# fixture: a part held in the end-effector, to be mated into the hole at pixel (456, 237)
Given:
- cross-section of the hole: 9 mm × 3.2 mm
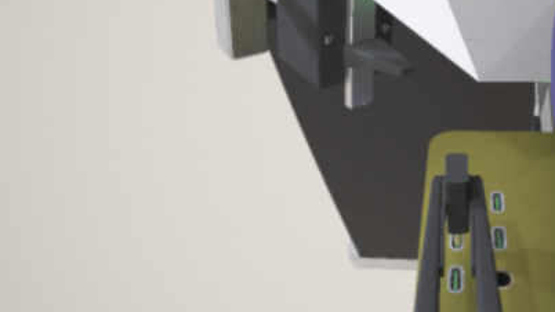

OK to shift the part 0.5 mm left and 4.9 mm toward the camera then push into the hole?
No. That move goes the wrong way. Tilt the part's tail end 7° toward the camera, pivoting on its tip. Move the part 0.5 mm left and 4.9 mm away from the camera. Then guide it straight in.
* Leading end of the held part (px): [458, 237]
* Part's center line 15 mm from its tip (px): [457, 197]
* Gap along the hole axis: 6.0 mm
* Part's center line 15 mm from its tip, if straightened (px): [458, 201]
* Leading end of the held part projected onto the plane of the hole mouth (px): [458, 249]
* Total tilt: 7°
